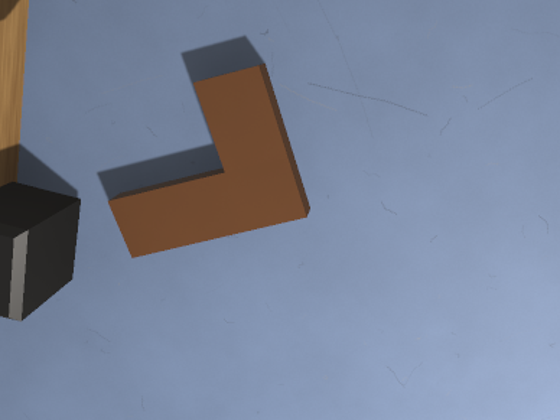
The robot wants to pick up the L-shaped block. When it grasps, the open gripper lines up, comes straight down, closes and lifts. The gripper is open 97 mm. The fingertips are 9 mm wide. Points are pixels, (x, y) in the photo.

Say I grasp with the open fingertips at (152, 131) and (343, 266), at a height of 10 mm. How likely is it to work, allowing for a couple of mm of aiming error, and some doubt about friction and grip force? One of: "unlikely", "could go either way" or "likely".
could go either way
